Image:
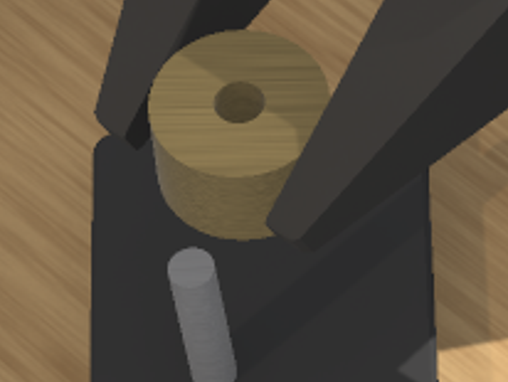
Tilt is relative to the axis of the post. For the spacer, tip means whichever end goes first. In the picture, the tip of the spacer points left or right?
left
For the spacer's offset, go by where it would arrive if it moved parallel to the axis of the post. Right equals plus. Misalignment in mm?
11 mm
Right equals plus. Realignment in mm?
-11 mm
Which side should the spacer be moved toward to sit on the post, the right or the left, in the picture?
left
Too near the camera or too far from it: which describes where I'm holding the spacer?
Too far from it.
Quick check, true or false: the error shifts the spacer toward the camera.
False
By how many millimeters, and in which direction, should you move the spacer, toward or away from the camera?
14 mm toward the camera
